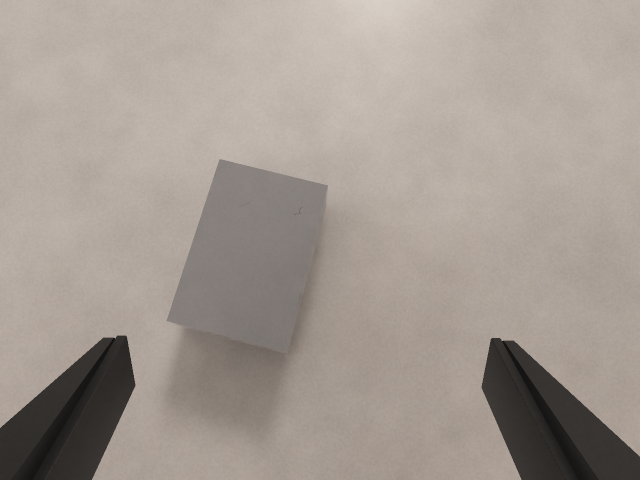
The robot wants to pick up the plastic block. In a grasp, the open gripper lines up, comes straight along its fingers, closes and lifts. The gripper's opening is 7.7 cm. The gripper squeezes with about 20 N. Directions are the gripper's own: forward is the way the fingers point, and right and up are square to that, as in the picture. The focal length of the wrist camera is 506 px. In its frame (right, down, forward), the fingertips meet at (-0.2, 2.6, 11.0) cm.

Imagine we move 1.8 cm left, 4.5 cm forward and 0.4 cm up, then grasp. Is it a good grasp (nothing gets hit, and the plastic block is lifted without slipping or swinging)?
Yes
